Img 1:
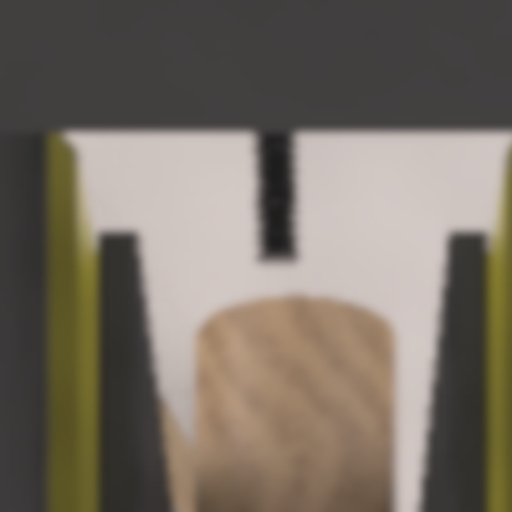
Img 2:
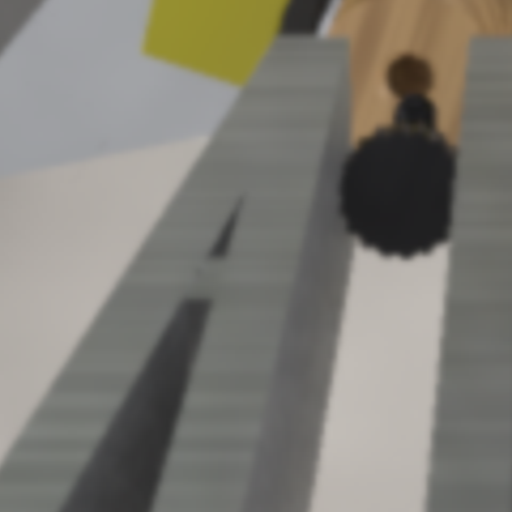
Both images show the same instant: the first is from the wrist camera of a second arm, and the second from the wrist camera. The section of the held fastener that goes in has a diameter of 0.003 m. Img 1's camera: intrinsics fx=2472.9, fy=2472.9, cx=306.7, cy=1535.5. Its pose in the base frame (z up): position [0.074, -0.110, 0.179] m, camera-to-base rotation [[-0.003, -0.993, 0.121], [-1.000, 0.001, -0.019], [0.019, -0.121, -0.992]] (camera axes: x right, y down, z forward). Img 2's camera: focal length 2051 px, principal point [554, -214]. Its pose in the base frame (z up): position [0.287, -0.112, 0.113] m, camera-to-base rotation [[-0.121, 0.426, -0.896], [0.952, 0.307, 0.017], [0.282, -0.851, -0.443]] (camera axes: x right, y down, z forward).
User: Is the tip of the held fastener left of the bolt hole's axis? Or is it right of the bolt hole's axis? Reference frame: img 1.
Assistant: left
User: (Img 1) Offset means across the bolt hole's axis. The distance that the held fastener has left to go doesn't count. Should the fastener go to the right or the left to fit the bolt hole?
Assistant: It should go to the right.
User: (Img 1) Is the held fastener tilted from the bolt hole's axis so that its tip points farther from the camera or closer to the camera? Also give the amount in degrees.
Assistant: farther, 17°
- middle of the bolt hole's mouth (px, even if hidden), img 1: [295, 341]
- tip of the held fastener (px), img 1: [277, 261]
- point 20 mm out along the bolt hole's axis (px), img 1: [295, 23]
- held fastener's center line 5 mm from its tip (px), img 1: [275, 173]
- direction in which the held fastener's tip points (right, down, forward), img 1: [0.02, 0.94, 0.33]
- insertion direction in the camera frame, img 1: [0.00, 1.00, 0.04]
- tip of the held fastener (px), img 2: [416, 113]
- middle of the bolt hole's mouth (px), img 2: [408, 82]
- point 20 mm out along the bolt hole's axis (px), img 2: [361, 221]
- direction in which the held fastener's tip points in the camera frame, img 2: [-0.04, -0.02, 1.00]
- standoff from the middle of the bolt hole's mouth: 4.9 mm
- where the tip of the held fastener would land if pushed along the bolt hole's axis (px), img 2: [425, 83]
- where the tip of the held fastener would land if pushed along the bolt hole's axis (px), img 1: [277, 339]
